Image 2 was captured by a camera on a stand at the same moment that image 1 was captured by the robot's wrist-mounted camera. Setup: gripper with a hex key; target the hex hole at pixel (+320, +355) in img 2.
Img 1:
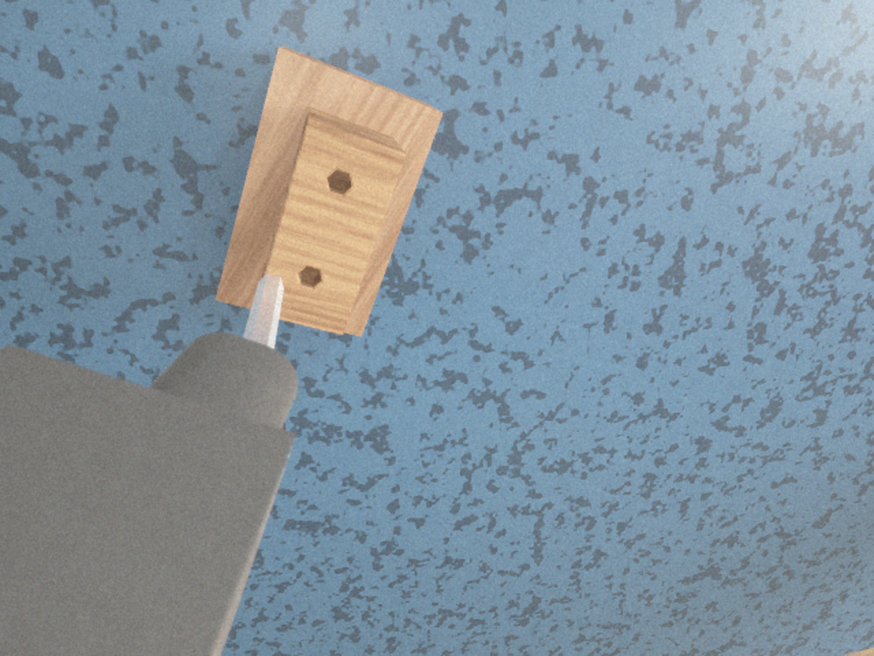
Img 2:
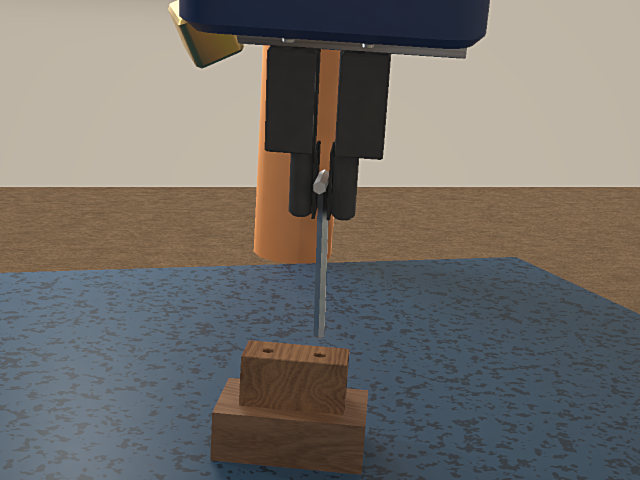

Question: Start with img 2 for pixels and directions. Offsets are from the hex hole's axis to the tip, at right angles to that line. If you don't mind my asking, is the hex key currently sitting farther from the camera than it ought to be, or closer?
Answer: closer
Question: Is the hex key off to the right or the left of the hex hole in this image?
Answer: The left
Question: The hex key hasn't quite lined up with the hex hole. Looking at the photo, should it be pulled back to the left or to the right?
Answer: It should be pulled back to the right.
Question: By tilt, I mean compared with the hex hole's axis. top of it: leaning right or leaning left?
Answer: left
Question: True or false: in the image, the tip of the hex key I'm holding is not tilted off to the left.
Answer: True
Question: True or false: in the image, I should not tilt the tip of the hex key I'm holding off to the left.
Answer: False
